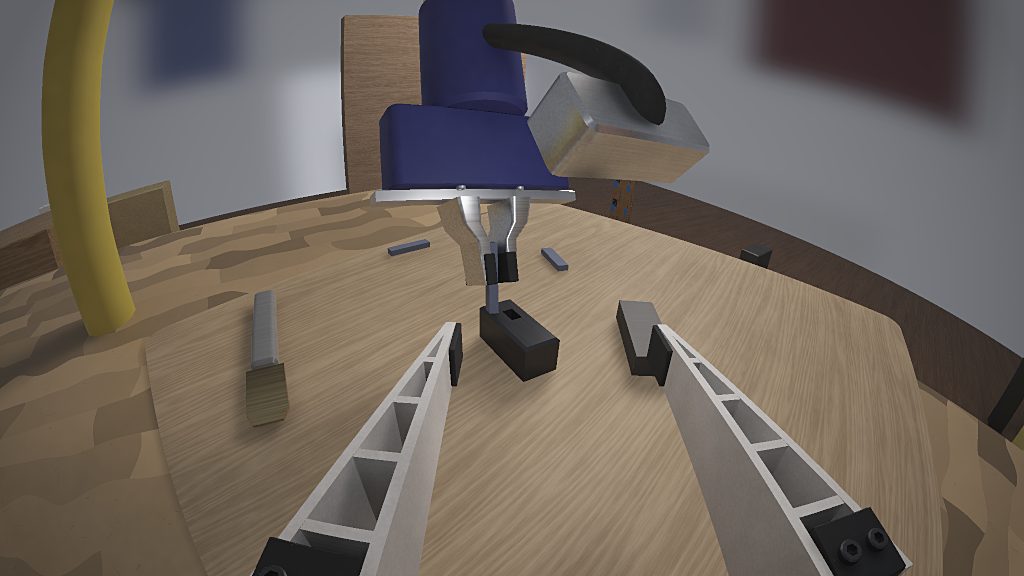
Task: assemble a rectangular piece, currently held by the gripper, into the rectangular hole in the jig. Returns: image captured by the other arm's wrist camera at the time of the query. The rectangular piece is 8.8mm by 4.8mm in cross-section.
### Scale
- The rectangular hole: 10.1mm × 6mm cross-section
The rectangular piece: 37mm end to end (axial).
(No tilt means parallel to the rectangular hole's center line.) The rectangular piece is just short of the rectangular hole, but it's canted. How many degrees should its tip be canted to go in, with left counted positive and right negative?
+3°

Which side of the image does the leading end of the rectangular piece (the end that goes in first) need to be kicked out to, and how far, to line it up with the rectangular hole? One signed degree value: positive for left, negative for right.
3°

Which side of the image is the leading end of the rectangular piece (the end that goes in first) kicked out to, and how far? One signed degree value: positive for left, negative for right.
-3°

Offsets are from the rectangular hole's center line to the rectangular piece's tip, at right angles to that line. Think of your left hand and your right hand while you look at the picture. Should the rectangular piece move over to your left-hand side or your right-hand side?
It should move over to the right-hand side.

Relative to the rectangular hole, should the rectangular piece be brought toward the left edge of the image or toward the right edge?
It should be brought toward the right edge.

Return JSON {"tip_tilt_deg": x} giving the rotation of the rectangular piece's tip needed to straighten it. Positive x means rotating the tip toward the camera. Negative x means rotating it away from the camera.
{"tip_tilt_deg": -16}
